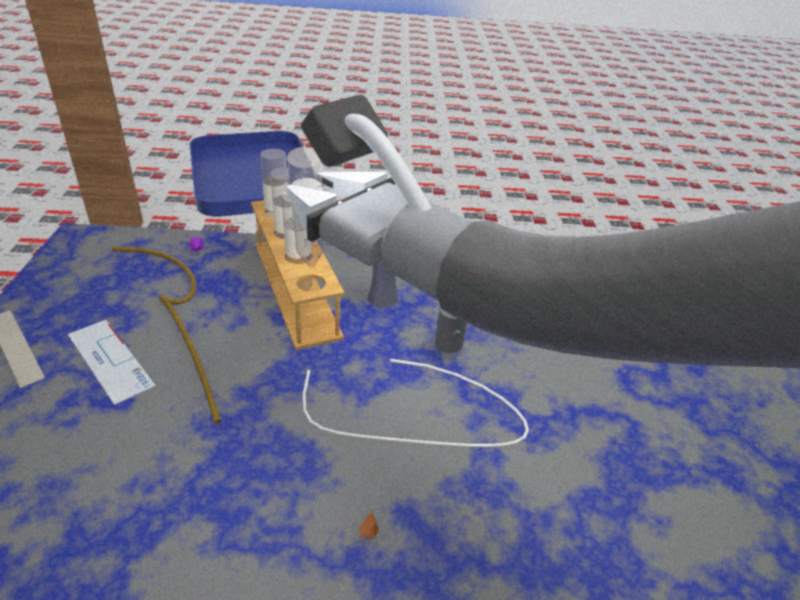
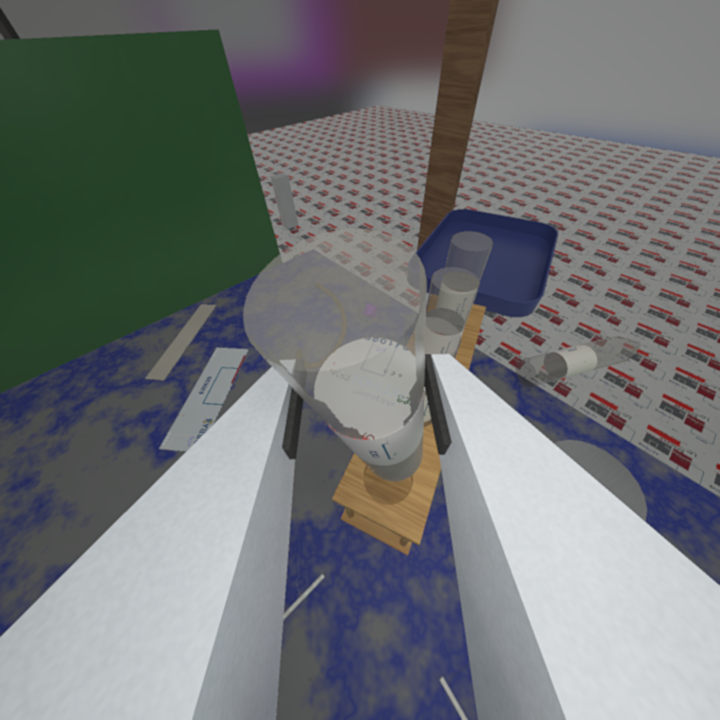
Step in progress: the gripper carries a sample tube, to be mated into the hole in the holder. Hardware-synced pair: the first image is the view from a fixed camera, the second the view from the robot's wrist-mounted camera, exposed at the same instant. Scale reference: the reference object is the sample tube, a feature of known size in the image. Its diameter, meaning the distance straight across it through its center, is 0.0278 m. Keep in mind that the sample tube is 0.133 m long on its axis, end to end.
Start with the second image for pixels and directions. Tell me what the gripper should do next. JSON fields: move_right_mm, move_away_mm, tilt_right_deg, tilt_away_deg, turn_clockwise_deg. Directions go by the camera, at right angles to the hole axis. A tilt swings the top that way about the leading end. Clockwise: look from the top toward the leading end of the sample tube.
{"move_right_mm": -3.4, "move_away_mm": -5.0, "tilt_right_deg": 7, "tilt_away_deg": 11, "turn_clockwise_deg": 0}

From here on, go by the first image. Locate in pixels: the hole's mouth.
x=311, y=282

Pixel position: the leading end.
x=311, y=264

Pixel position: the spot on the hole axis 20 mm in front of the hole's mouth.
x=310, y=266

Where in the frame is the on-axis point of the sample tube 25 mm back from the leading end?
x=310, y=247

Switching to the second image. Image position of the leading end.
x=397, y=460

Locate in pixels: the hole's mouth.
x=387, y=477

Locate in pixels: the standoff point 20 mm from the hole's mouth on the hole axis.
x=389, y=466

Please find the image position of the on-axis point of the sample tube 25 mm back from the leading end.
x=393, y=450

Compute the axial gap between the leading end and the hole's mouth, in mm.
18.0

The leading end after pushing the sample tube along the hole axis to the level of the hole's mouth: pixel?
x=394, y=470

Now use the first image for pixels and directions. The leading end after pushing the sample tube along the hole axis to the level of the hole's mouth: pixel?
x=312, y=279

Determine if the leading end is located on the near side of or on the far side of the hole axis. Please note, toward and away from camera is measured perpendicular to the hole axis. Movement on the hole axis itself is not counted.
Far side
